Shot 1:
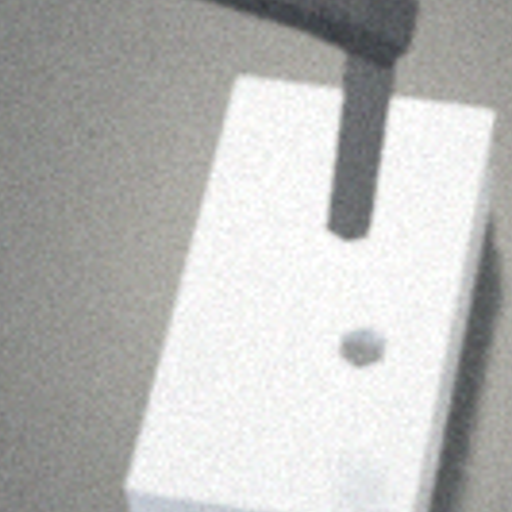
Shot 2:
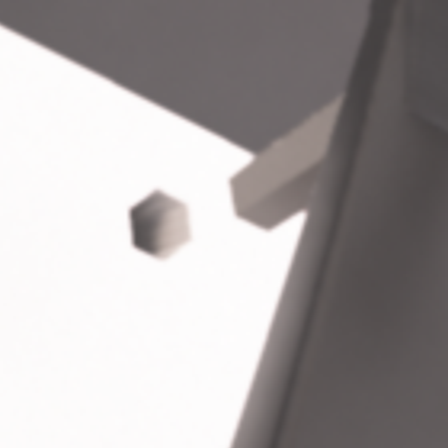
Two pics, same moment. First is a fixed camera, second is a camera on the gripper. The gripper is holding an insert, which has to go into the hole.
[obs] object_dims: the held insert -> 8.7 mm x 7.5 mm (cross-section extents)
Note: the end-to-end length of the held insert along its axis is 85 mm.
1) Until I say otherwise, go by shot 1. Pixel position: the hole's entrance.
(362, 346)
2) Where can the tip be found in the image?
(349, 224)
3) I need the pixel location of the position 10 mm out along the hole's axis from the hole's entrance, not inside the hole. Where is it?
(361, 312)
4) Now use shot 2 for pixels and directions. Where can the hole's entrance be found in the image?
(161, 225)
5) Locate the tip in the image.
(261, 194)
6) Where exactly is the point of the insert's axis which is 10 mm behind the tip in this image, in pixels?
(299, 169)
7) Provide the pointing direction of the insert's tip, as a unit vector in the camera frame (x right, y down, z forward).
[-0.52, 0.36, 0.78]
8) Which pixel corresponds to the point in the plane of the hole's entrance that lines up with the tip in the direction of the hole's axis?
(150, 235)
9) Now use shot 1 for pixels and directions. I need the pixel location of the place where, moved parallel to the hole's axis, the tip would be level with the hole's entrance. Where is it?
(353, 341)
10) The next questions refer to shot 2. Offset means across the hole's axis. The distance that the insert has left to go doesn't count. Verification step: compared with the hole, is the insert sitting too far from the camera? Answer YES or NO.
NO
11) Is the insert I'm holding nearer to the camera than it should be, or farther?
It's nearer than it should be.
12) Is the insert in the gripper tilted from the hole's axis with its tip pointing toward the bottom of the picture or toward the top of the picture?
down
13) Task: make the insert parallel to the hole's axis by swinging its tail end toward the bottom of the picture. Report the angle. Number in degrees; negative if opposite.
7
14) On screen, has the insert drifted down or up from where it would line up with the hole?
Down
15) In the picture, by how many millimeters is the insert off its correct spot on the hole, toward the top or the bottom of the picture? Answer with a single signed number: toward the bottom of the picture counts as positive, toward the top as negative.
+0.7 mm
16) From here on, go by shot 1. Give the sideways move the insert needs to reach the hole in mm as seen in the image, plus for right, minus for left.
+1.5 mm
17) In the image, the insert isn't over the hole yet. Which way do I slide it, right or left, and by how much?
Right, 1.5 mm
